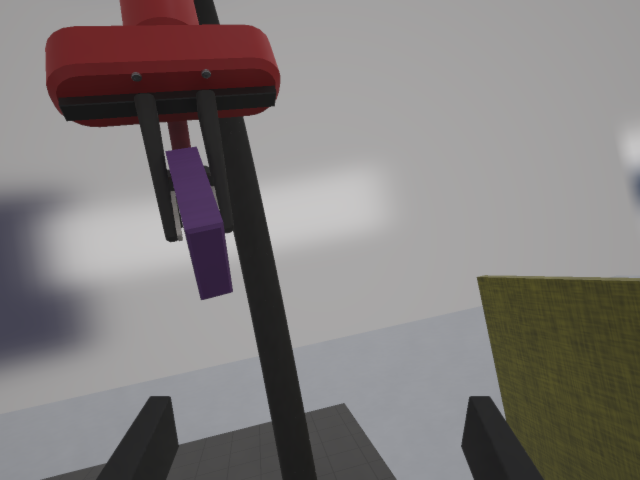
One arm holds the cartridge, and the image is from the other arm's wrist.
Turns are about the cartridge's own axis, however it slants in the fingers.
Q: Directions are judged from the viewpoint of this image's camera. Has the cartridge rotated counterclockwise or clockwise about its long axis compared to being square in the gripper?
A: Counterclockwise
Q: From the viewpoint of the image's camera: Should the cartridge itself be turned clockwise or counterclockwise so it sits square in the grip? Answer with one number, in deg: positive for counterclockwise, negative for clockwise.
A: -2
